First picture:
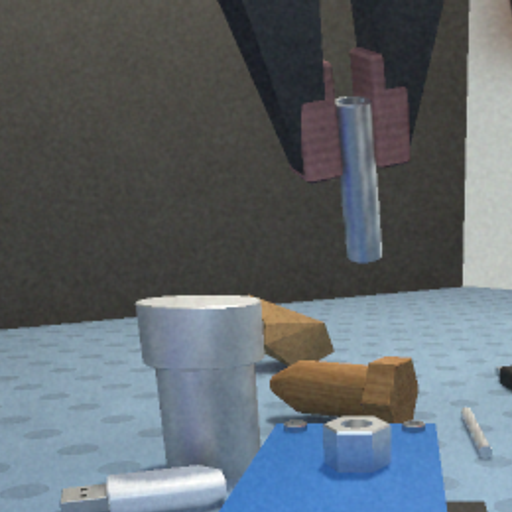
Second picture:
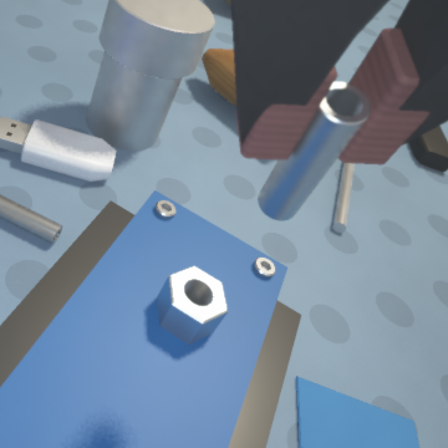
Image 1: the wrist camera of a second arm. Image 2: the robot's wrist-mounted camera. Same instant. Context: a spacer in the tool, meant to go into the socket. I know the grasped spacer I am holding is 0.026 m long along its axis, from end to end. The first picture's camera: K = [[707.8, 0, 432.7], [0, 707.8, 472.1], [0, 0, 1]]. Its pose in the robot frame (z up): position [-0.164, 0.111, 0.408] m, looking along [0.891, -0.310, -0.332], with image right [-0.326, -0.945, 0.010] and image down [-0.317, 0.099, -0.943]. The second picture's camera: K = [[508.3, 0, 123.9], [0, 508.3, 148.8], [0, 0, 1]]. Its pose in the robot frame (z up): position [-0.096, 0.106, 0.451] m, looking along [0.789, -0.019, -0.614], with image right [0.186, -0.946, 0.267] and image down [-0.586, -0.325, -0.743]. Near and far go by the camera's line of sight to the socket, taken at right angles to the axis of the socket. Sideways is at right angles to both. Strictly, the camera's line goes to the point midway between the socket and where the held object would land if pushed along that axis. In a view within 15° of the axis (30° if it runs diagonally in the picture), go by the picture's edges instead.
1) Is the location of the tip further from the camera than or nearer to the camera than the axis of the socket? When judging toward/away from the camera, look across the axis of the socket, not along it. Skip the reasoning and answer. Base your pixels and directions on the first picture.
Nearer
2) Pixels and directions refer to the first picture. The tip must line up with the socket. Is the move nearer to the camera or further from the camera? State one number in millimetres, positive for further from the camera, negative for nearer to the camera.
4.8
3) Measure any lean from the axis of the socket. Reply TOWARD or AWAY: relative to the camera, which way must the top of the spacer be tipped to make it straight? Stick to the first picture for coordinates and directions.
AWAY
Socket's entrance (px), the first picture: (356, 423)
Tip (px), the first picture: (364, 255)
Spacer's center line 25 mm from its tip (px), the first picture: (351, 104)
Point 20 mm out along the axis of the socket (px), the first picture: (354, 324)
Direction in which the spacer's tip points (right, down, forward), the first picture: [0.02, 0.76, 0.65]
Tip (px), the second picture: (277, 202)
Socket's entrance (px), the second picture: (198, 292)
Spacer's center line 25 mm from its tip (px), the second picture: (342, 104)
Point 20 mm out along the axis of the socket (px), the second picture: (238, 229)
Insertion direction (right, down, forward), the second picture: [-0.27, 0.74, 0.61]
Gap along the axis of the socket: 33.0 mm
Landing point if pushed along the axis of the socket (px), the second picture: (202, 315)
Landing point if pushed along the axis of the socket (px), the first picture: (368, 429)
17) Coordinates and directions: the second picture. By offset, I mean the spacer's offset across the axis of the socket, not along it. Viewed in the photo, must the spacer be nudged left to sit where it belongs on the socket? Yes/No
Yes
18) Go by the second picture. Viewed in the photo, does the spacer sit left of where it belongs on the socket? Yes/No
No
